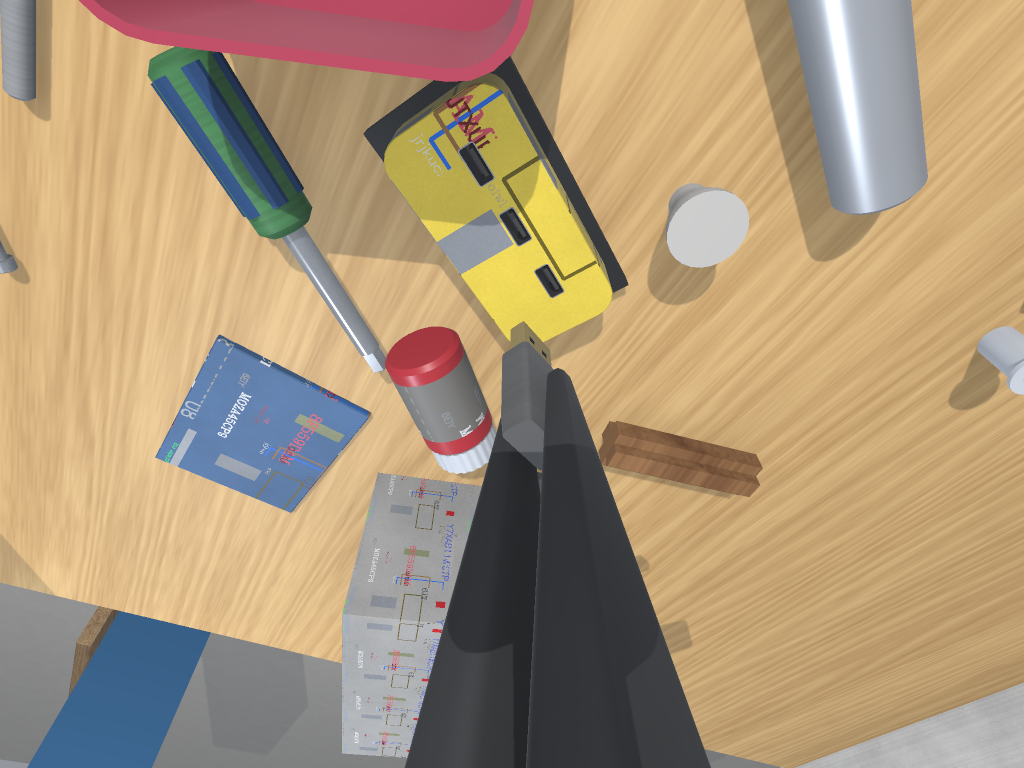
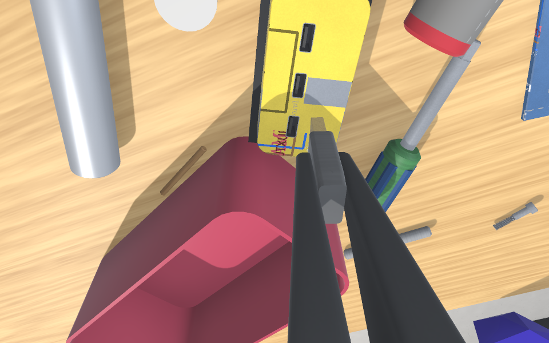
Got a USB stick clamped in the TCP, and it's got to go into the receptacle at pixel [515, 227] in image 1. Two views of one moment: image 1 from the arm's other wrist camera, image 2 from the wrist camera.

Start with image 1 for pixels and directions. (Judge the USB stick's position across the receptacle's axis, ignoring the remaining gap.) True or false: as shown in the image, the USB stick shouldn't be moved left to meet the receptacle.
False

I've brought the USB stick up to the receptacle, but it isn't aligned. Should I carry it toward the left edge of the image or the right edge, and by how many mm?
The left edge, 3 mm

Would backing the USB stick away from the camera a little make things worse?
Yes

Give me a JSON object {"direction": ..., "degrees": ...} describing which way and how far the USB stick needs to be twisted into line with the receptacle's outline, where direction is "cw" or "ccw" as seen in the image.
{"direction": "cw", "degrees": 7}

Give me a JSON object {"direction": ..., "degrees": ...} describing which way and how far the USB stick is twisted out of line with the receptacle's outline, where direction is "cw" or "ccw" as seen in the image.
{"direction": "ccw", "degrees": 7}

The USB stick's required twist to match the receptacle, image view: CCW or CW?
CW
